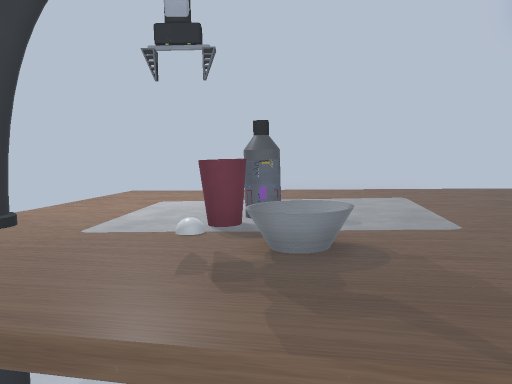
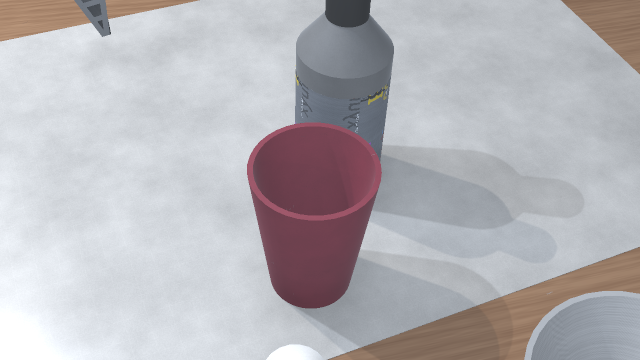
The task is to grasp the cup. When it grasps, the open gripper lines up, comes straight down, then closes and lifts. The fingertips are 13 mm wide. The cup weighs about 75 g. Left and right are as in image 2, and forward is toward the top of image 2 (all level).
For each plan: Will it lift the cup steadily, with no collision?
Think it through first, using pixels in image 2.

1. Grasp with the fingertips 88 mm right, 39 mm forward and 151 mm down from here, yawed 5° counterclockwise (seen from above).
Open fingertips: (311, 202) and (403, 151)
Their height above the table: 83 mm
Way in: clear.
The fingers overlap it by 23 mm from their tips.
Width at the pads: 7 mm
Once gripped, the pads press on it head-on.
Weight: about 75 g
Center of mass: (312, 227), 36 mm horizontally from the middle of where it's gripped
The pads can hold that.
Answer: Yes.
